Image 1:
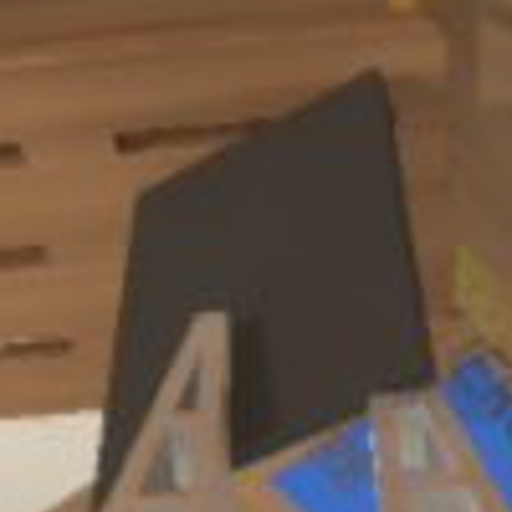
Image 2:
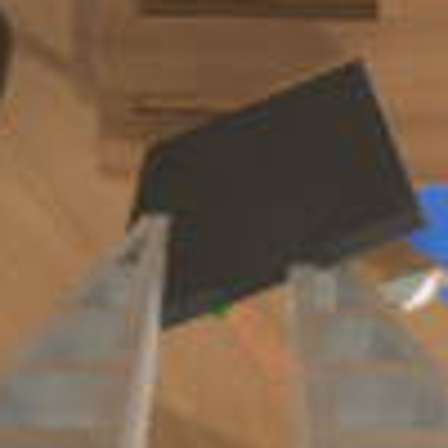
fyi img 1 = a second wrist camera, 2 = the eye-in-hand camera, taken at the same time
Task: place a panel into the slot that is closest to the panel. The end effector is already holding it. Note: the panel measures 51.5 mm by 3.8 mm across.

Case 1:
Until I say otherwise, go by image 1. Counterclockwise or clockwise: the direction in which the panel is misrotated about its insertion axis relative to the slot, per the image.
counterclockwise
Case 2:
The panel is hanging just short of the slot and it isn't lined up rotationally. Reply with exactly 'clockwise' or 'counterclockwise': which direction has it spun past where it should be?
counterclockwise
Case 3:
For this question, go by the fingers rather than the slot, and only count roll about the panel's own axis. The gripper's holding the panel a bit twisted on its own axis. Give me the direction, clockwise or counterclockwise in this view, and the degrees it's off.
Counterclockwise, 24°
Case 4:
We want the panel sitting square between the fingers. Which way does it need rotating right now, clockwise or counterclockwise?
It needs rotating clockwise, by 24°.
